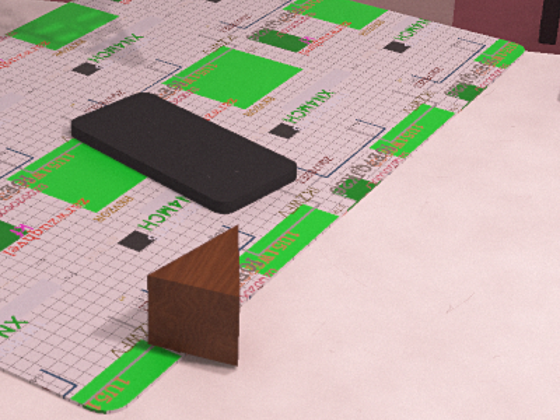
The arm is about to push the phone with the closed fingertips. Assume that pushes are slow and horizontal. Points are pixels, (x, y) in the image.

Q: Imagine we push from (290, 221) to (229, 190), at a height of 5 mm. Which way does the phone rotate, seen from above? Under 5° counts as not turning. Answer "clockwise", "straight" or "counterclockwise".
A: straight
